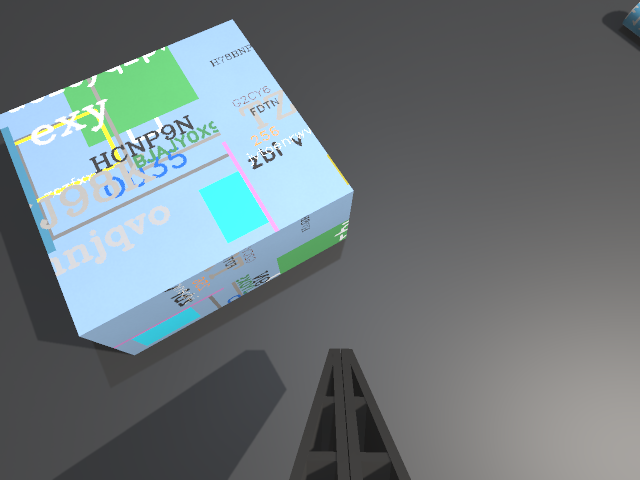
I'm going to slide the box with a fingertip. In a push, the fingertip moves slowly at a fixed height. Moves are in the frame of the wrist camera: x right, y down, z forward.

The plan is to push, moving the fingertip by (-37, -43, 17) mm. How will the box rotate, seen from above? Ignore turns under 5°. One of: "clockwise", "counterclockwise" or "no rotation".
no rotation

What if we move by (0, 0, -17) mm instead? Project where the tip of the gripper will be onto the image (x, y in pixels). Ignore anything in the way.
(343, 392)

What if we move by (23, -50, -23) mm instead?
(442, 190)
